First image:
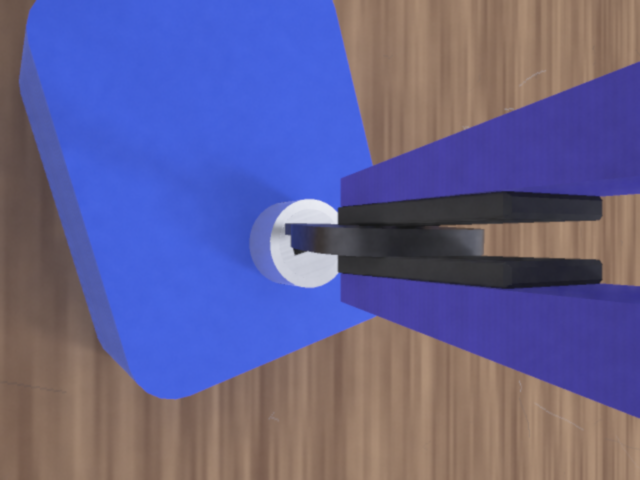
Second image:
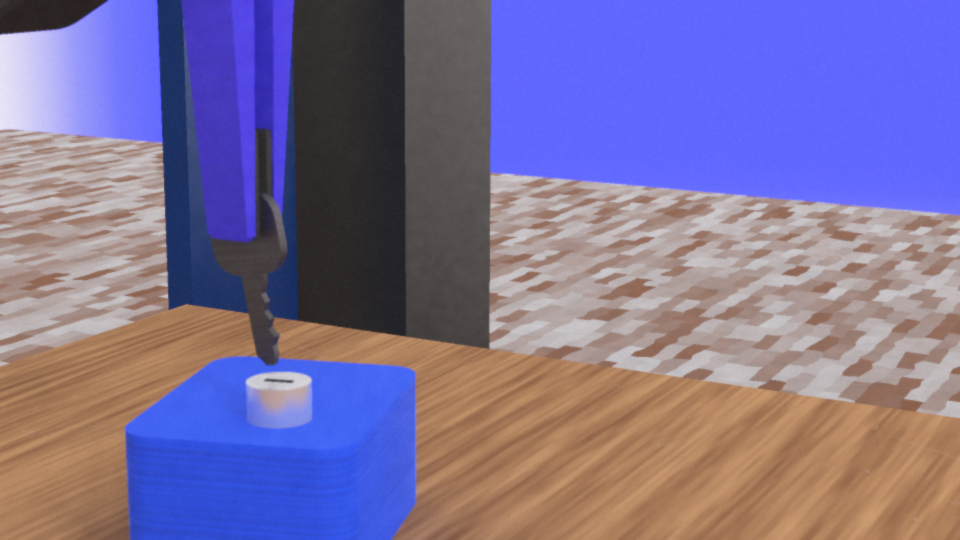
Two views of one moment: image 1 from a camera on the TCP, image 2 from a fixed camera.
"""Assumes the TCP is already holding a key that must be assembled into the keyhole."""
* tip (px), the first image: [299, 228]
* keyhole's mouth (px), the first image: [310, 243]
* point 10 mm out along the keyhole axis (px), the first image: [336, 243]
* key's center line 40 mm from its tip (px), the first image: [396, 239]
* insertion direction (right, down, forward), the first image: [-0.48, 0.00, 0.88]
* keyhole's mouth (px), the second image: [278, 380]
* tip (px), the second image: [272, 364]
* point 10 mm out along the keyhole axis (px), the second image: [278, 344]
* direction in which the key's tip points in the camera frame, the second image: [0.16, 0.97, 0.18]
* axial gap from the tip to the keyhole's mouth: 3.3 mm
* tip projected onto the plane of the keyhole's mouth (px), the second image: [272, 376]
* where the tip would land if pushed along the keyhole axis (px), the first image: [292, 228]
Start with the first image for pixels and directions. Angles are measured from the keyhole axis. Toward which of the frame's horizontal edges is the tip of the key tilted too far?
Toward the top edge
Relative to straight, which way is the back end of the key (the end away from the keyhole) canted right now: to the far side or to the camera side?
Camera side
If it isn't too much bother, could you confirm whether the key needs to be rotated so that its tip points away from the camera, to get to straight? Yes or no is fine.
No
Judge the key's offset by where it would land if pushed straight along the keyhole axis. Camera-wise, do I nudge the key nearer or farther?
farther
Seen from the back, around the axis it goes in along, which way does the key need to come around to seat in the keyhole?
Counterclockwise
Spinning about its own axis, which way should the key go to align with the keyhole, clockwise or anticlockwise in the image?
It should go anticlockwise.
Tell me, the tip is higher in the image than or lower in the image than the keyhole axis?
higher
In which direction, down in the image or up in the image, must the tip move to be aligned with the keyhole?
down
